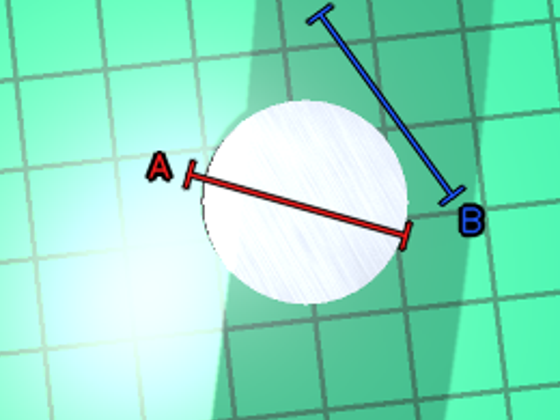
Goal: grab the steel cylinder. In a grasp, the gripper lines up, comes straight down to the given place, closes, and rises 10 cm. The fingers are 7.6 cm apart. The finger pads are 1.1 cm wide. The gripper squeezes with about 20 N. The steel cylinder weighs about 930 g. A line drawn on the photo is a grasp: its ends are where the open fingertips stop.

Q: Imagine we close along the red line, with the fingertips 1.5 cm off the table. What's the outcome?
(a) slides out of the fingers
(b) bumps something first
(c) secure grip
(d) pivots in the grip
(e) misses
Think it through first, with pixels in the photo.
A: Open fingertips: (189, 174) and (405, 235)
Way in: clear.
The fingers overlap it by 2.1 cm from their tips.
Width at the pads: 6.4 cm
Once gripped, the pads press on it head-on.
Weight: about 930 g
Center of mass: (299, 201), 0.1 cm horizontally from the middle of where it's gripped
The pads can hold that.
Answer: c
